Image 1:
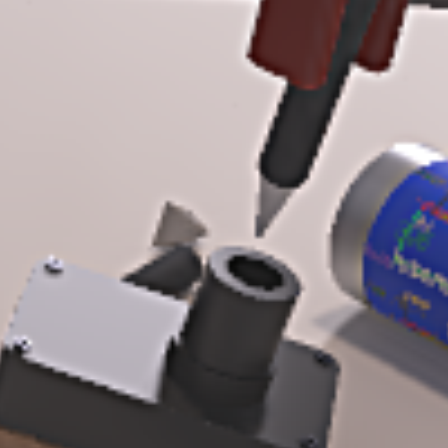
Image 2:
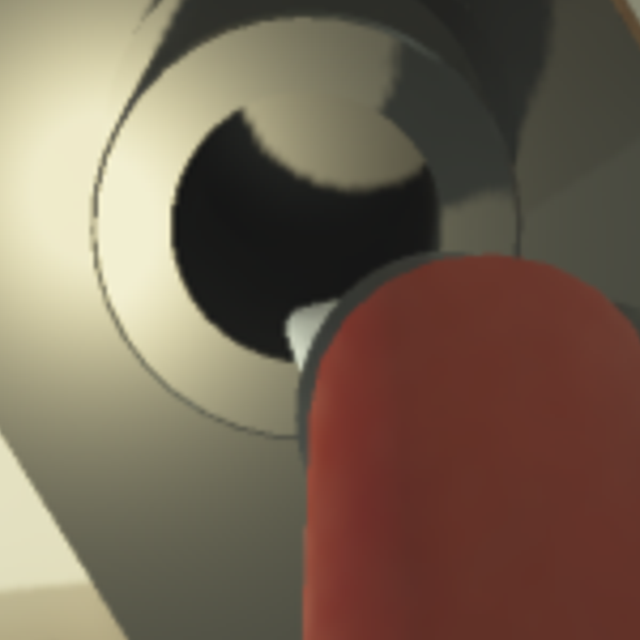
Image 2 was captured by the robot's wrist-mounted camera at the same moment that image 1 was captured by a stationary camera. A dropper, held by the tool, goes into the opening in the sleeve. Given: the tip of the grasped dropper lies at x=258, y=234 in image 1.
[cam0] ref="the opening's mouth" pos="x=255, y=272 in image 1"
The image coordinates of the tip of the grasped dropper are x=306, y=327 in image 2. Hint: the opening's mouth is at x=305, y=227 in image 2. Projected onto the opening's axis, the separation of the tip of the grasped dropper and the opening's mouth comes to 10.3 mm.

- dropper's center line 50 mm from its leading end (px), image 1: x=309, y=99
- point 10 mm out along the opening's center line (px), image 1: x=267, y=241
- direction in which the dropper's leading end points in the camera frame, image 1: [-0.16, 0.58, 0.80]
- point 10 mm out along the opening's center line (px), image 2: x=304, y=270
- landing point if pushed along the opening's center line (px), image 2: x=307, y=279
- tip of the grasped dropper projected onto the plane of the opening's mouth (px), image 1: x=245, y=266
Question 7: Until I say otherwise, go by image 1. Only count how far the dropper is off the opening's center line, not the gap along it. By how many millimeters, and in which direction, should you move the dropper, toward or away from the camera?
1.4 mm toward the camera
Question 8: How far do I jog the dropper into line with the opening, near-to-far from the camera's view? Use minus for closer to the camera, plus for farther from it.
-1.4 mm
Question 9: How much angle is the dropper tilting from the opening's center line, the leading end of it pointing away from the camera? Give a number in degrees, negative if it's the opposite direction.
17.1
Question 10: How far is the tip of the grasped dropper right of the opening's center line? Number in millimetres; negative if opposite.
-2.9
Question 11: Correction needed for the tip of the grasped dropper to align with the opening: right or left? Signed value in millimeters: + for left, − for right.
-2.9
